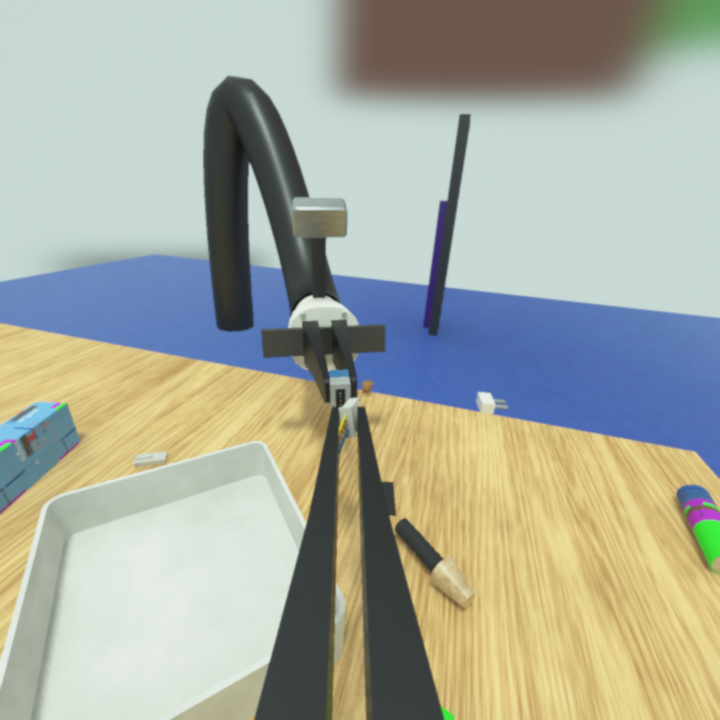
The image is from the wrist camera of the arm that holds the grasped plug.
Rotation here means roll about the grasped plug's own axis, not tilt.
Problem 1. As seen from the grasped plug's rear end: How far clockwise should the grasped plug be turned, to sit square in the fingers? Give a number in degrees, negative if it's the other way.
10
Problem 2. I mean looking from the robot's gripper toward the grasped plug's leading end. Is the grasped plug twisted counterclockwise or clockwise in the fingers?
counterclockwise
